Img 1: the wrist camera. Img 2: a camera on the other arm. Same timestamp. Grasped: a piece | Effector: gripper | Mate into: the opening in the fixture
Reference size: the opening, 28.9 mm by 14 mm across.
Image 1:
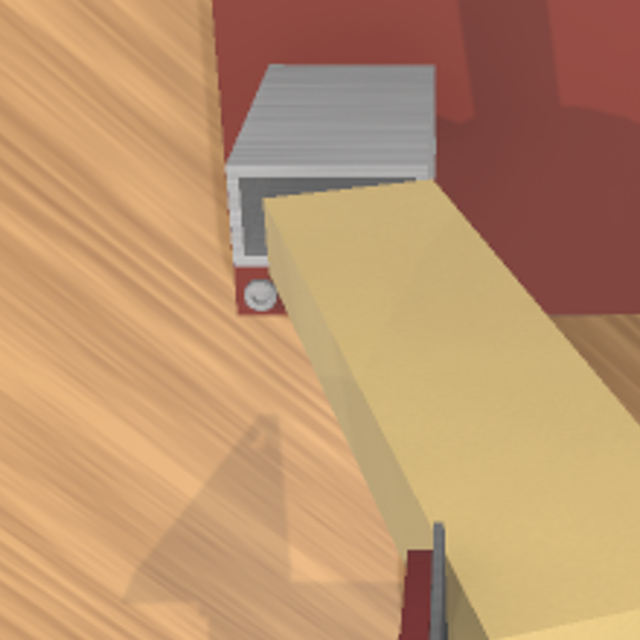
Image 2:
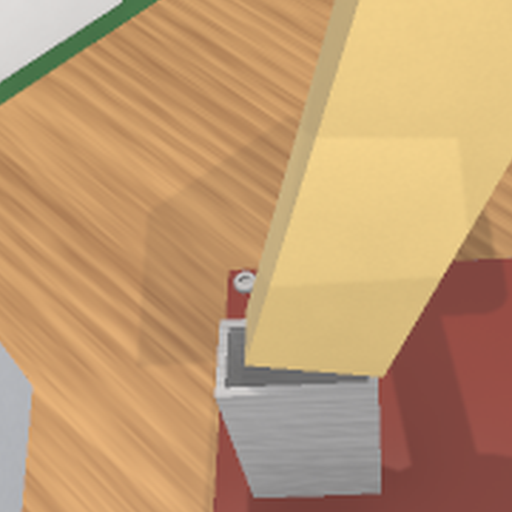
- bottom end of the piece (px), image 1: (351, 226)
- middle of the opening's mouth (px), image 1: (329, 216)
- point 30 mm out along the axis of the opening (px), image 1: (312, 292)
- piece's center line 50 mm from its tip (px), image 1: (433, 354)
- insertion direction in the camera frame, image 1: [-0.05, -0.44, 0.89]
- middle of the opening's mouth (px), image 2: (297, 354)
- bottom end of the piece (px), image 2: (314, 343)
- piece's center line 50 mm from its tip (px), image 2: (383, 182)
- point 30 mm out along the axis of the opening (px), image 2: (281, 272)
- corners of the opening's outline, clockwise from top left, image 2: (228, 327), (366, 321), (368, 382), (224, 387)
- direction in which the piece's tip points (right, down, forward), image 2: [-0.25, 0.55, 0.79]
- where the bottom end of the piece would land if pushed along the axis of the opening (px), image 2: (316, 353)
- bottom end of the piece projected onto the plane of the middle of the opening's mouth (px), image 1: (353, 216)
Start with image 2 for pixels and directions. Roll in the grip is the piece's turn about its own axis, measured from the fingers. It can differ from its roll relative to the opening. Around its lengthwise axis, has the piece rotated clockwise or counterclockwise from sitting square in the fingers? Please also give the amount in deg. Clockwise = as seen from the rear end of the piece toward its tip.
0 deg
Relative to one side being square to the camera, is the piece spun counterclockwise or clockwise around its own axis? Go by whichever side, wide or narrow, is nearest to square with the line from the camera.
counterclockwise
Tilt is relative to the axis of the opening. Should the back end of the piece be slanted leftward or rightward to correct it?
It should be slanted leftward.
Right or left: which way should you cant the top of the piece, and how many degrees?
Left, 17 degrees
